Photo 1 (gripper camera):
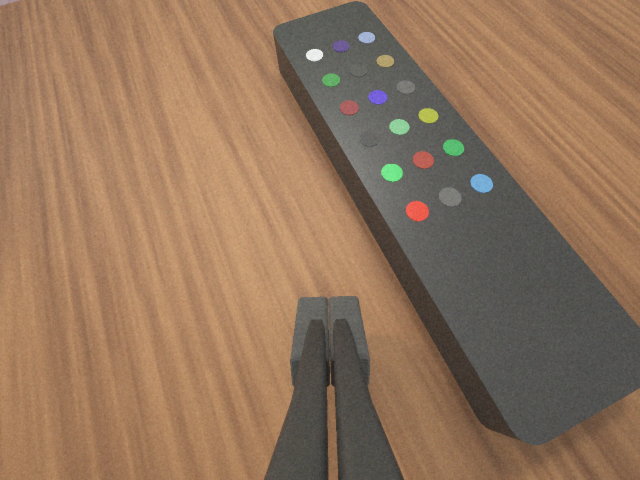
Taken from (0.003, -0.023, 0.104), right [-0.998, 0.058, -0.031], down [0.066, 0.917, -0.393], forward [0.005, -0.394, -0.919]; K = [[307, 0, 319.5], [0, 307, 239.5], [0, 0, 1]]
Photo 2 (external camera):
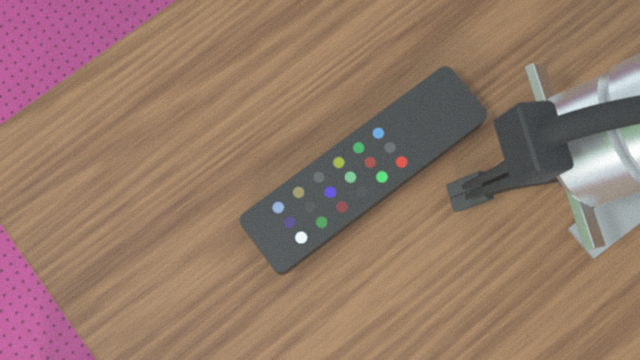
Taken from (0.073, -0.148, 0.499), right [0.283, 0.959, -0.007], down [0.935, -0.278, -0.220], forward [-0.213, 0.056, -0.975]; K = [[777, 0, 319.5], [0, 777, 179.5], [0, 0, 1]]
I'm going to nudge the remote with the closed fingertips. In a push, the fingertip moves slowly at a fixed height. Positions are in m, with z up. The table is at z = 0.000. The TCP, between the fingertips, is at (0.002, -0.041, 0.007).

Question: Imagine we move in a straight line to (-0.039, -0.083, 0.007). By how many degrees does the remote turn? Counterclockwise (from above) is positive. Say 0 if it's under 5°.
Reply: 19

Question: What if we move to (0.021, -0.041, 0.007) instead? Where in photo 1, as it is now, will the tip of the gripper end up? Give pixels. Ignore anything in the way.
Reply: (268, 312)

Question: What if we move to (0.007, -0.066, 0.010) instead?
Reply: (309, 233)

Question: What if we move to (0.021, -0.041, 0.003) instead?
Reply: (270, 314)
